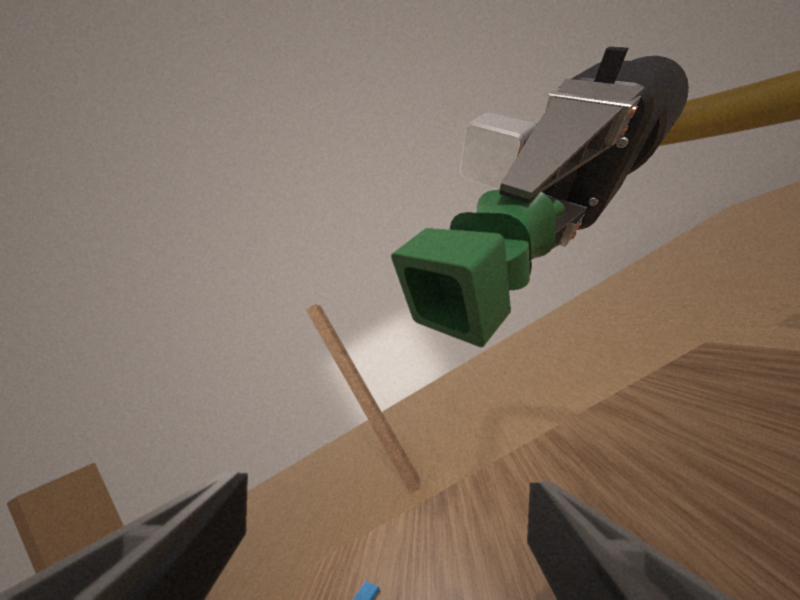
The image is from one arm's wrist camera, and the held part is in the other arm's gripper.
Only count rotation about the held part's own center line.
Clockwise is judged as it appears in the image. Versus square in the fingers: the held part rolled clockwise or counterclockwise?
counterclockwise

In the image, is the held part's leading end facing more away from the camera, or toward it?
toward

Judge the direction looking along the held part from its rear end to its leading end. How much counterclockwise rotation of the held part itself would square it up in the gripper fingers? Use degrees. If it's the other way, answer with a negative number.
+19

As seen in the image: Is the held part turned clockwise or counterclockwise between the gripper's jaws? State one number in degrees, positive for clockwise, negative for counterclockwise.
-19
